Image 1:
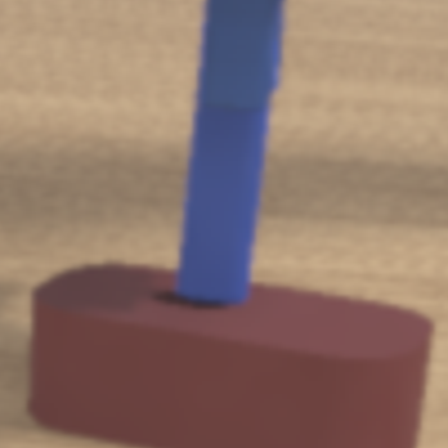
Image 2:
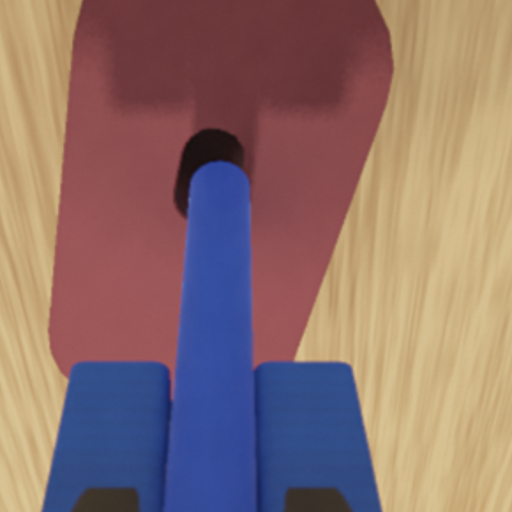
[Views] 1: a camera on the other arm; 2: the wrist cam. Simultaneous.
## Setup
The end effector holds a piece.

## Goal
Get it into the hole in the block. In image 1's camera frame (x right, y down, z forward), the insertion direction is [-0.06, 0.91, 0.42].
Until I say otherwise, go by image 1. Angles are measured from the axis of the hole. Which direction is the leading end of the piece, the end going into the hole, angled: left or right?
left
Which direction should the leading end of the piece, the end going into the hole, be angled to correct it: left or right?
right
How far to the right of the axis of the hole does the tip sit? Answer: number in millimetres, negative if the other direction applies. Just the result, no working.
+3.2
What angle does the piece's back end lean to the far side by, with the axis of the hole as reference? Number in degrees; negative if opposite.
-1.2
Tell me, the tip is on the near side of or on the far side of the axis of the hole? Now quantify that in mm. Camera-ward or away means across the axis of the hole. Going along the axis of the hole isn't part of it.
Far side, 1.0 mm
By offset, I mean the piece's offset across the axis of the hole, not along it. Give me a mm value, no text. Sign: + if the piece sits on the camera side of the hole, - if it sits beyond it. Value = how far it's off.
-1.0
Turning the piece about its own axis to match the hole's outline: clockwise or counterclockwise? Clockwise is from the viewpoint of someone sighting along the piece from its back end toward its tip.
Clockwise
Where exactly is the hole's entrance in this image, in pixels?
(191, 300)
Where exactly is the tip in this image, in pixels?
(211, 298)
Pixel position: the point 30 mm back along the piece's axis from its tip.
(231, 113)
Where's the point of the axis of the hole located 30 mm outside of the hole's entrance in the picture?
(205, 113)
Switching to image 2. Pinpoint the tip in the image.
(219, 204)
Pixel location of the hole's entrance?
(208, 178)
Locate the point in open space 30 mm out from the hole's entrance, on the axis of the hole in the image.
(206, 331)
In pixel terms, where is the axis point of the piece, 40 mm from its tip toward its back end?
(212, 443)
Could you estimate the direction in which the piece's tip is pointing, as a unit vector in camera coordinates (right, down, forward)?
[0.02, -0.71, 0.70]
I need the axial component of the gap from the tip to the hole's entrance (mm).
0.3 mm
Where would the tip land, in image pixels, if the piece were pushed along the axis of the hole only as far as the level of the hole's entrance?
(219, 202)
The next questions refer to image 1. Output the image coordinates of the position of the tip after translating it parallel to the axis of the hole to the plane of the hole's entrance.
(211, 300)
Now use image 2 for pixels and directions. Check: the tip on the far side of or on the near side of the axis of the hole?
Far side
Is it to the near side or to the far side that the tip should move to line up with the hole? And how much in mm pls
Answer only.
Near side, 3.1 mm
